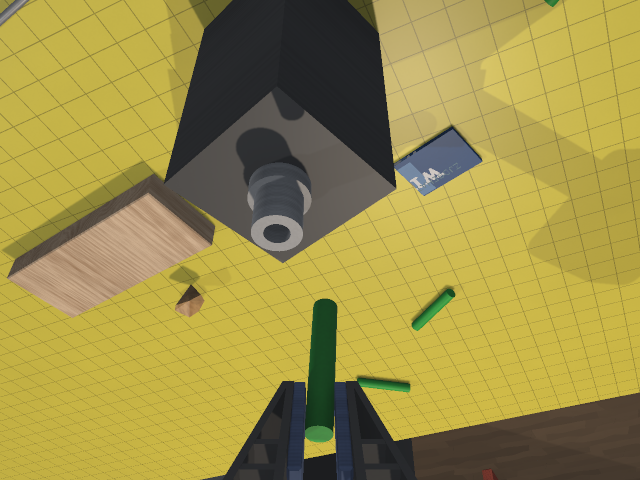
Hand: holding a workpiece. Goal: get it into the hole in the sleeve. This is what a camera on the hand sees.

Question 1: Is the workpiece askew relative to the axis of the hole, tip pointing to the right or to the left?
Right

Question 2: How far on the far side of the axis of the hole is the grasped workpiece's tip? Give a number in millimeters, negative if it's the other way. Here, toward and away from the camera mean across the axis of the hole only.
3.4

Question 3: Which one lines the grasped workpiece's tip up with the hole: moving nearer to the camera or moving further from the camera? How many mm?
Nearer, 3.4 mm

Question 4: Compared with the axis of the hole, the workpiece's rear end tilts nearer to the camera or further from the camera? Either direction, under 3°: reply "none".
Nearer

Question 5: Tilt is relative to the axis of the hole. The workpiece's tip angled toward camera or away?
away

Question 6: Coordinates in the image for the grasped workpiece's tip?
[325, 307]

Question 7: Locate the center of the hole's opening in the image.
[276, 233]

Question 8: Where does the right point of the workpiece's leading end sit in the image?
[337, 307]

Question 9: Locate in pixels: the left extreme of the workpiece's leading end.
[313, 306]

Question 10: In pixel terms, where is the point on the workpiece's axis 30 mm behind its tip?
[320, 410]

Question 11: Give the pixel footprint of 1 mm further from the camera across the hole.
2.6

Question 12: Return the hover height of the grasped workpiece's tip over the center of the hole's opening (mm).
21.0 mm

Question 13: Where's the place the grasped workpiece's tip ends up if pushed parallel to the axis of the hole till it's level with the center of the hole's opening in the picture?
[325, 244]

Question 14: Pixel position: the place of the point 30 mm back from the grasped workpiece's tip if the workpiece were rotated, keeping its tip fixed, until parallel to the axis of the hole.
[325, 419]
